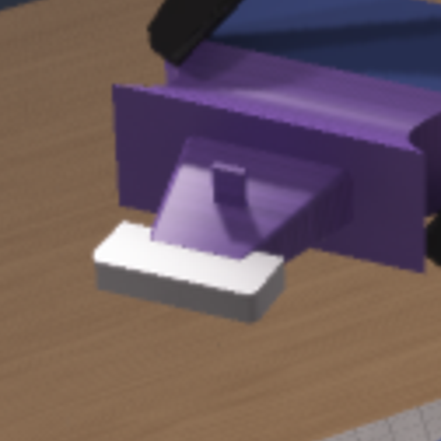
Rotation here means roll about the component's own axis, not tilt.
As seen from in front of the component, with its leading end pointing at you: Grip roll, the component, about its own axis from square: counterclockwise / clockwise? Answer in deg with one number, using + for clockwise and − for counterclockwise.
-26

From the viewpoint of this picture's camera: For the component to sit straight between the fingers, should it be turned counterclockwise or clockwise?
Clockwise

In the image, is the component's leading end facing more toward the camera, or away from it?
Toward
